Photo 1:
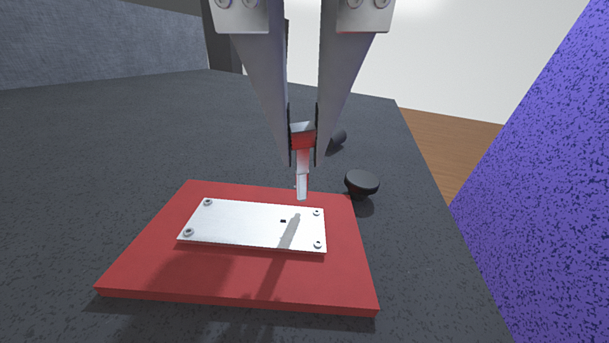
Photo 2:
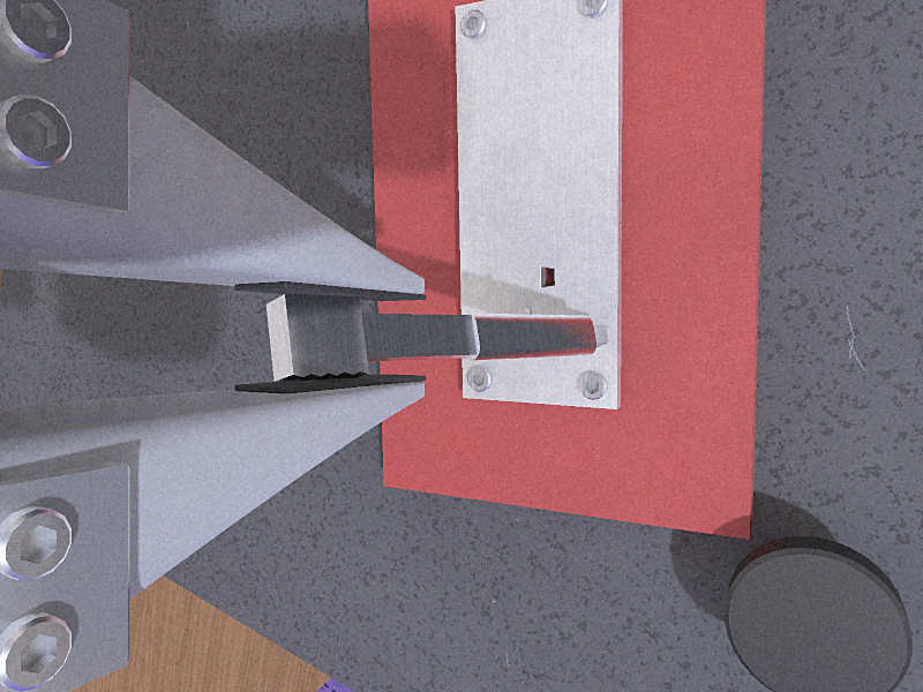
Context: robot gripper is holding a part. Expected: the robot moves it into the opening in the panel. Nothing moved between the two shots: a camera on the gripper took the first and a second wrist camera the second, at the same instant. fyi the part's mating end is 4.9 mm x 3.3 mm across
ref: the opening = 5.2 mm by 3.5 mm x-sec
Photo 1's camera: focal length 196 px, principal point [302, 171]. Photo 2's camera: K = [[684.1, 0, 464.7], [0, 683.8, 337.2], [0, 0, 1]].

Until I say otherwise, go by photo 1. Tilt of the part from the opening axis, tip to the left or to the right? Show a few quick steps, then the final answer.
Tip at [301, 199]
50 mm back along its center line: [302, 162]
If it were straight, that would be at [309, 143]
The difference has a component of 5.9 px to the left
At about 1.57 px/mm, that's 5.9 / 1.57 = 3.8 mm
Its tail end leans asin(3.8 / 50) = 4° that way, so its tip points to the right
Answer: right
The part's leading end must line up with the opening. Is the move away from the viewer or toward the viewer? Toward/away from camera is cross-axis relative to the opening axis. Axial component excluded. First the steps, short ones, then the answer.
Photo 1: tip at [301, 199], opening at [283, 221]
Photo 2: tip at [601, 335], opening at [547, 277]
Let g be the gap along the axis, d the offset away from photo 1's camera, and s the offset to the right in photo 1
s ≈ 13.0 mm
In photo 1 it looks 17.2 mm out along the axis: 0.67 g + 0.74 d - 0.05 s = 17.2
In photo 2 it looks -11.3 mm out along the axis: 0.33 g - 0.94 d + 0.05 s = -11.3
Solving: g = 9.1 mm, d = 15.9 mm
Answer: toward
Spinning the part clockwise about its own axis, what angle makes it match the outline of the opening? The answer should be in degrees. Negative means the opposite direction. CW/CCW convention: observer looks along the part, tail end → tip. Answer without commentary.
15
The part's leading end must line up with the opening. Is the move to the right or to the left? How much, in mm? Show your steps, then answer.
Tip at [301, 199], opening at [283, 221]
Gap along the axis ≈ 9.0 mm
Pushed straight in, it lands at [300, 208]
Its miss has a component of 16.2 px to the right
Scale that way ≈ 1.25 px/mm
Offset = 16.2 / 1.25 = 13.0 mm
Answer: 13.0 mm left
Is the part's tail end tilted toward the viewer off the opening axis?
yes
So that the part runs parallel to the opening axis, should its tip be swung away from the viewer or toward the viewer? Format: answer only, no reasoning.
toward
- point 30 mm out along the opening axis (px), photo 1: [285, 190]
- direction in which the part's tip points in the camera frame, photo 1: [-0.01, 0.57, 0.82]
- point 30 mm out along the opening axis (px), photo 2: [499, 280]
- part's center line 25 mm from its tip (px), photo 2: [525, 336]
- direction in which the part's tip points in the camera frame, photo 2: [0.74, -0.01, 0.67]
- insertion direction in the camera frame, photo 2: [0.44, -0.10, 0.89]
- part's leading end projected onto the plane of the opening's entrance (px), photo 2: [611, 331]
